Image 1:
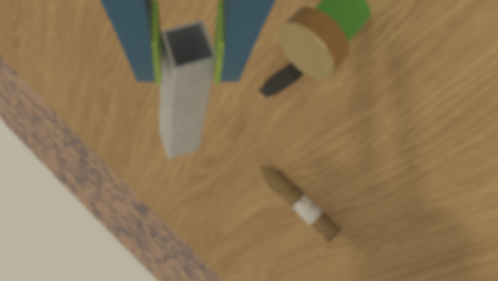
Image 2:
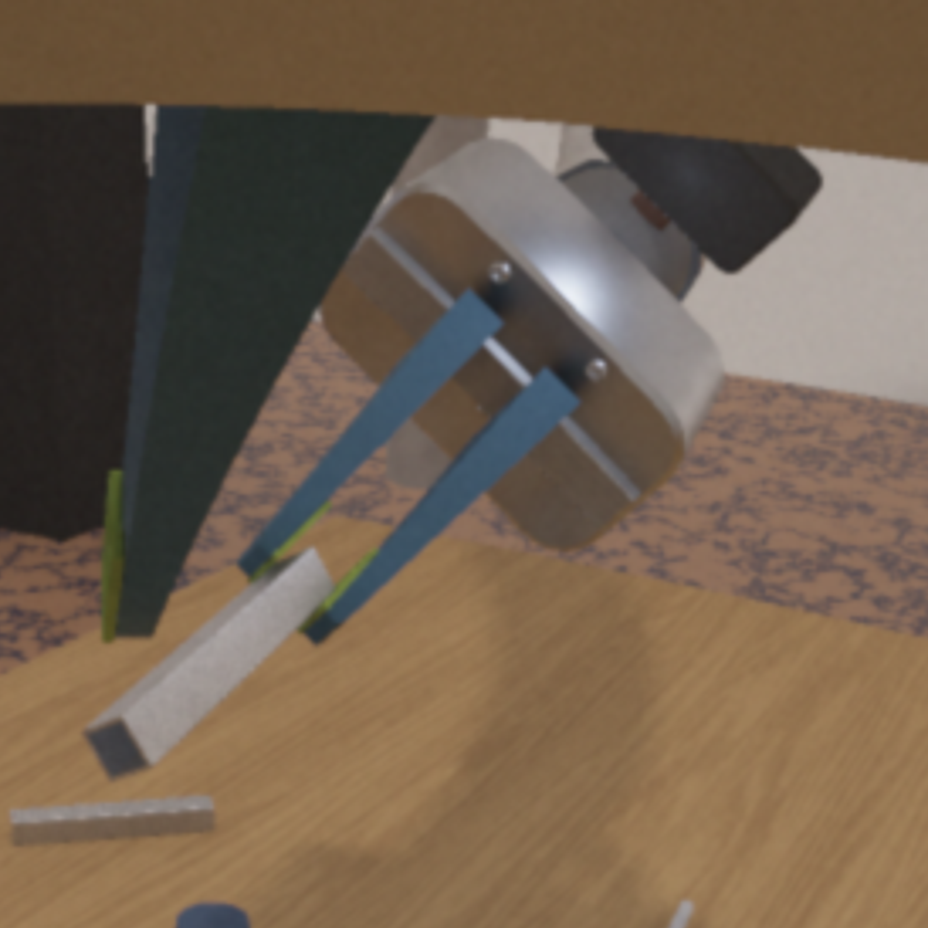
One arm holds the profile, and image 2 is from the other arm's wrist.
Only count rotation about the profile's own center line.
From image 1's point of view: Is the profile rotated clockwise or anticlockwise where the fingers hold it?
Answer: Anticlockwise
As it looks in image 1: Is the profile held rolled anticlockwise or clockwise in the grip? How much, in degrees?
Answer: Anticlockwise, 17°
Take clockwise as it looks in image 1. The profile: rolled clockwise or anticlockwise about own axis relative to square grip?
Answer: Anticlockwise
